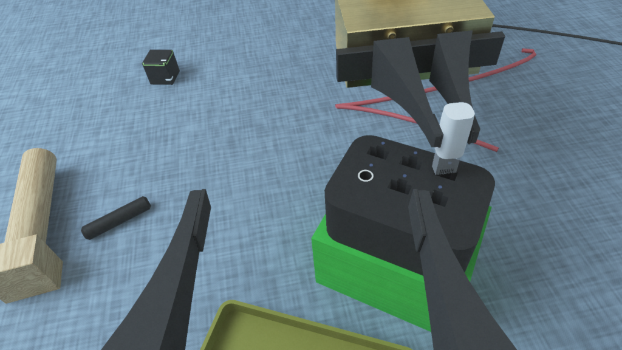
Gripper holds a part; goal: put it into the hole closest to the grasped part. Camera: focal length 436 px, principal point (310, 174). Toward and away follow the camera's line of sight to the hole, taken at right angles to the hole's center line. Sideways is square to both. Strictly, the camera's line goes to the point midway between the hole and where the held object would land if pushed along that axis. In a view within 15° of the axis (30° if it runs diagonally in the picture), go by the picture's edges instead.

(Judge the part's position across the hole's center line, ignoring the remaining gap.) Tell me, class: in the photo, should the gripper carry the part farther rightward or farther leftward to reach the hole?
It should carry it farther rightward.
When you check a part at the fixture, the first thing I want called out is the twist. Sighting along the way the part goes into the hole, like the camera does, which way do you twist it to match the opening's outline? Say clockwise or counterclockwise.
clockwise
